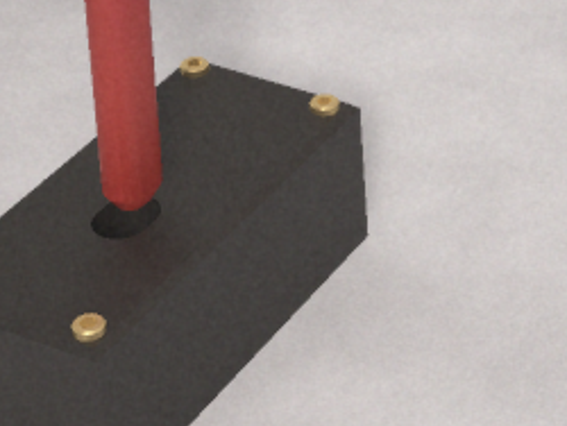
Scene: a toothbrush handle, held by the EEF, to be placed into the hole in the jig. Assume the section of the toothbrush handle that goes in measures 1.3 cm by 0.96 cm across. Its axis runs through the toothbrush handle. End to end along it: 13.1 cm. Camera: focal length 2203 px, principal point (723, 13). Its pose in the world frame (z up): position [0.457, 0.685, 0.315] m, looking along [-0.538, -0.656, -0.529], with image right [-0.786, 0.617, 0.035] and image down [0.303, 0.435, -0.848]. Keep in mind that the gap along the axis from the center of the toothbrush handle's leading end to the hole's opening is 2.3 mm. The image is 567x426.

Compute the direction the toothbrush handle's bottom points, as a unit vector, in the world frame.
[0.02, -0.04, -1.00]

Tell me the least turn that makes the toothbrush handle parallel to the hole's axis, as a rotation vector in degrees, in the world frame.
[2, 1, 0]

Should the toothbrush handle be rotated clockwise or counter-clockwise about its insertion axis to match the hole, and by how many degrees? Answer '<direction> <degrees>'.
counter-clockwise 7

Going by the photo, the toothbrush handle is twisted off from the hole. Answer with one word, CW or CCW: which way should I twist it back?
CCW

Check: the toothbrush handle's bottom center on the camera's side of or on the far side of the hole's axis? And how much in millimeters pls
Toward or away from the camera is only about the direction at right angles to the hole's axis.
far side, 2.3 mm

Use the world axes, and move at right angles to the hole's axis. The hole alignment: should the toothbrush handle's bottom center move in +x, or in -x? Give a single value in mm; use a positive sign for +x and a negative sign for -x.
2.6

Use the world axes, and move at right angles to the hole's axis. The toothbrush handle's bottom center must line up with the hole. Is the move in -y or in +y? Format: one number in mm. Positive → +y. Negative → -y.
1.4

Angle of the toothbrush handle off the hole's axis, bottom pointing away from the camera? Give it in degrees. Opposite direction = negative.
2

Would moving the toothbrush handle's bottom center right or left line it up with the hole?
left

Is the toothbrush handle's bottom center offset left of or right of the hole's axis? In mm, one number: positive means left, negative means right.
-1.9

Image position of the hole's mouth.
(126, 216)

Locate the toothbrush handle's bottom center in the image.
(133, 199)

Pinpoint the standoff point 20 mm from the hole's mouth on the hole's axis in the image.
(115, 136)

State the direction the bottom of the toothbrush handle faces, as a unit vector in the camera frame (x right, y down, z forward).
[-0.08, 0.84, 0.54]

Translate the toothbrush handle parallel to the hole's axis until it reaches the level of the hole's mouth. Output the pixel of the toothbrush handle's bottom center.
(135, 208)

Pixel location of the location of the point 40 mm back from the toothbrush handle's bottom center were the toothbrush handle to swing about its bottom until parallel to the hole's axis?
(112, 34)

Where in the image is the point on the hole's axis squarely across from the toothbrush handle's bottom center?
(125, 207)

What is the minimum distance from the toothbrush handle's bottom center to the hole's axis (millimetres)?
3.0 mm
